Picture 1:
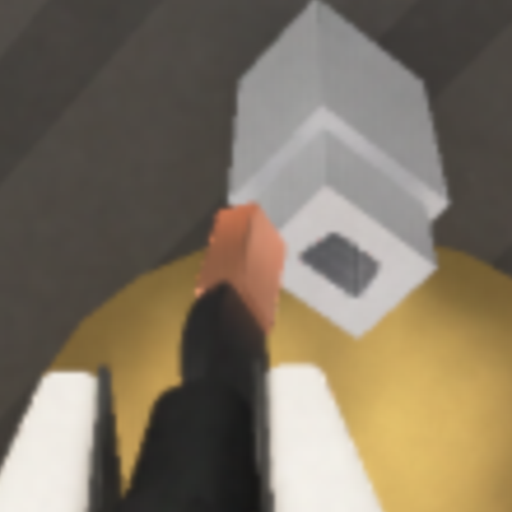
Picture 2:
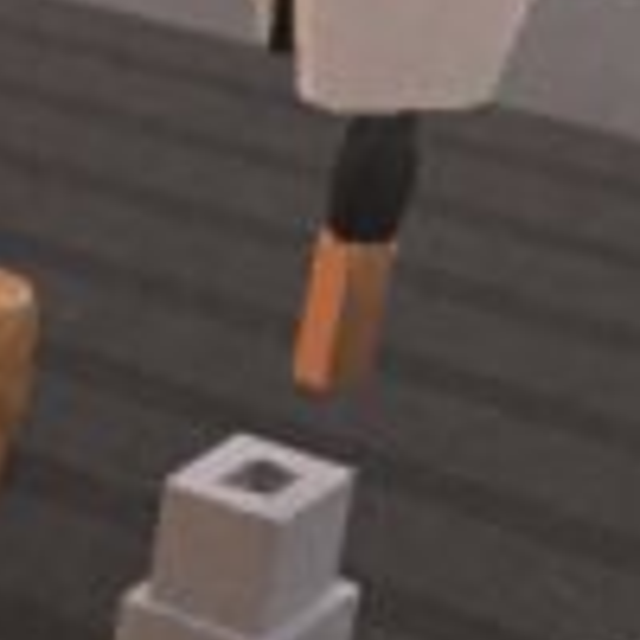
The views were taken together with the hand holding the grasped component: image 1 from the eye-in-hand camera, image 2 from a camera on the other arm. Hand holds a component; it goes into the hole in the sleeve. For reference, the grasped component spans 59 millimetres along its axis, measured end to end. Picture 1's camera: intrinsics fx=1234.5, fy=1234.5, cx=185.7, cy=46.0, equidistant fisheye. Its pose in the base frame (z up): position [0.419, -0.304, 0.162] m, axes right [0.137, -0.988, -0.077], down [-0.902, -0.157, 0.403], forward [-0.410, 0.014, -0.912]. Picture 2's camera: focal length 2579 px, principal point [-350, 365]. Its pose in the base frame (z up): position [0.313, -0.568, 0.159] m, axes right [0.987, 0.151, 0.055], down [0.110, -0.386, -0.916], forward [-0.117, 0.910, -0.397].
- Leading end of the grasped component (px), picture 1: [254, 232]
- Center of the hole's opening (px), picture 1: [342, 265]
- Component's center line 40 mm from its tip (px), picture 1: [195, 485]
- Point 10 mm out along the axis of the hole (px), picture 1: [345, 318]
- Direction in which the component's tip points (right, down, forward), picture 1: [0.16, -0.34, 0.93]
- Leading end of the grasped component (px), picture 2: [330, 380]
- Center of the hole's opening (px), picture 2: [260, 476]
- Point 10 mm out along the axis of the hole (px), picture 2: [275, 387]
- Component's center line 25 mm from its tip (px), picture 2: [379, 149]
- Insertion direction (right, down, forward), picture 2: [-0.05, 0.92, 0.40]
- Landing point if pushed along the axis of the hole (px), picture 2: [320, 440]
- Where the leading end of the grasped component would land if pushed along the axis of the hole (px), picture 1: [256, 198]

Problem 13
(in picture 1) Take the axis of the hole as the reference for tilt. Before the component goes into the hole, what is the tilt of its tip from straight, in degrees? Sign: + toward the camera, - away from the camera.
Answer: -4°

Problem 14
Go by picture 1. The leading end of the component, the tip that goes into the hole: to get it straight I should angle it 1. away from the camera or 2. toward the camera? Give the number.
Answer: 2

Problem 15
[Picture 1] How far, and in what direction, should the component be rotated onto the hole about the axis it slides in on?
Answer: 18 degrees counterclockwise

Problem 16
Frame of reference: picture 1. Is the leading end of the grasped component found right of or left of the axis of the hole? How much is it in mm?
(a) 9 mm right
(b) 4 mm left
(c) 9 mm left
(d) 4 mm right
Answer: c

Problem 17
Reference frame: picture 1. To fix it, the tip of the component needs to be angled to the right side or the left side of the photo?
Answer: It needs to be angled to the left side.

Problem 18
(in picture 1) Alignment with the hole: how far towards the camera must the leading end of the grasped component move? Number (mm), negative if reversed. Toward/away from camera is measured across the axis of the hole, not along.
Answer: -9

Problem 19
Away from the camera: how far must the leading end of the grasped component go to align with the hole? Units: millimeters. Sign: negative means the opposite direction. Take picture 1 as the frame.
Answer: 9

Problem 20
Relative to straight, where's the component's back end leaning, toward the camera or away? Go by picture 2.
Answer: It's leaning away from the camera.
